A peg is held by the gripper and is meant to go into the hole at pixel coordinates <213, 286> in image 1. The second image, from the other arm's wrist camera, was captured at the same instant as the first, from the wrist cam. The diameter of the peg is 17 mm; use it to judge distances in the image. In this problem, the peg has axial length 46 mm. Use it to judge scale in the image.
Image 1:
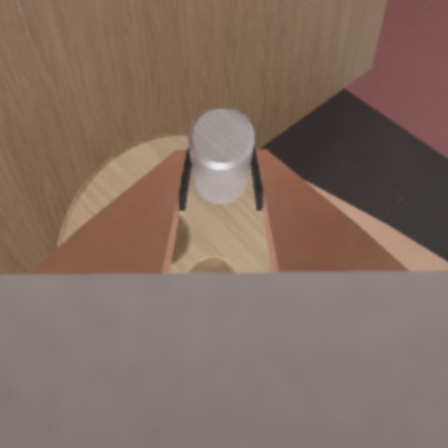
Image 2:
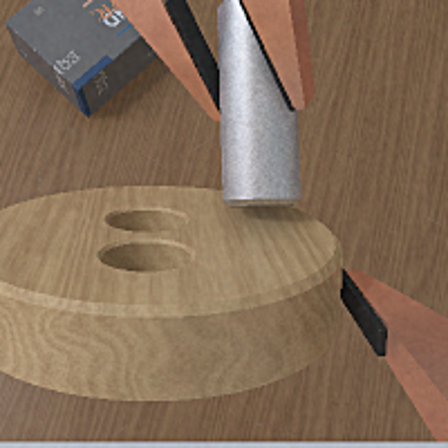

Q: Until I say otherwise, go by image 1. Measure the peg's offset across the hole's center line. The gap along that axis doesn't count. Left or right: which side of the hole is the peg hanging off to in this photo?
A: right
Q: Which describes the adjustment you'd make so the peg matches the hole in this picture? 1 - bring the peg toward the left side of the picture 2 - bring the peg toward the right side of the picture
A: 1
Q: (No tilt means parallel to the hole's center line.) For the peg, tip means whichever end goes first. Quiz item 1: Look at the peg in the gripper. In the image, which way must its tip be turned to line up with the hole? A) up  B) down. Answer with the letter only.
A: A
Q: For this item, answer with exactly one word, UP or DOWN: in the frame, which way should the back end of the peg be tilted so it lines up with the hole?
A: DOWN
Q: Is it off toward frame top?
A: Yes
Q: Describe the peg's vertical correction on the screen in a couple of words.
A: Move it down
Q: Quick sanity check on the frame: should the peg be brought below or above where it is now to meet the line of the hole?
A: Below
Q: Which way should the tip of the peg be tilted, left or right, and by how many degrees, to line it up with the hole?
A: Left, 13 degrees
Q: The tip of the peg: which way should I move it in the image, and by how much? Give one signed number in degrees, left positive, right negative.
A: 13°
